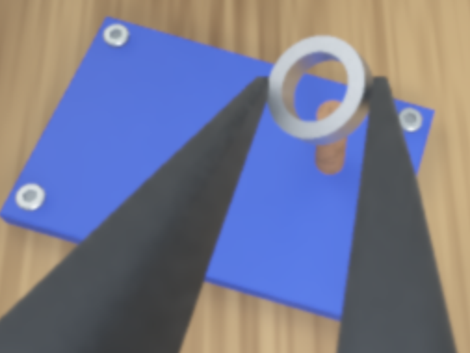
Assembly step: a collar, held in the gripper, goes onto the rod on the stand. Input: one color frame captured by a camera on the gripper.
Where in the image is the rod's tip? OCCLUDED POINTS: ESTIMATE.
(333, 115)

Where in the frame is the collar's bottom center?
(326, 94)

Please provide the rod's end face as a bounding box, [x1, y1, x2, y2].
[316, 100, 349, 129]

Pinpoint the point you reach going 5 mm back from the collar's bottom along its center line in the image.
(315, 87)

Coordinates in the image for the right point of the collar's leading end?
(374, 90)

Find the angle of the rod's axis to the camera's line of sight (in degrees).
27 degrees

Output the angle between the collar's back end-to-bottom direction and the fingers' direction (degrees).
43 degrees

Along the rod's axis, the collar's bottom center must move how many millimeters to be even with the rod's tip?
10.7 mm

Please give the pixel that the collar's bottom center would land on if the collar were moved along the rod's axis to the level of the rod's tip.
(324, 118)

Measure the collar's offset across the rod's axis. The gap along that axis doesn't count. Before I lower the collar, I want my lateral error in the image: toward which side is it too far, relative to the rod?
The left.

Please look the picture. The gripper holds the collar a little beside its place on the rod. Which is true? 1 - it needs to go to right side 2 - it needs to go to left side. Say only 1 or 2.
1

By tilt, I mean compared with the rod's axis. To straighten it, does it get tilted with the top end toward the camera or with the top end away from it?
Top away

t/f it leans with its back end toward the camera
true

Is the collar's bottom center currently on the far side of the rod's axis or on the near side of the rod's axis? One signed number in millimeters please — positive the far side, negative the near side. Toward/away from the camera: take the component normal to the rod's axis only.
-0.9

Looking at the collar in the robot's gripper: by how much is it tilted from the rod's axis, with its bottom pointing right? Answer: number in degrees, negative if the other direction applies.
26

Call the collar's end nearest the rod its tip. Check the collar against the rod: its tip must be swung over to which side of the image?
Left
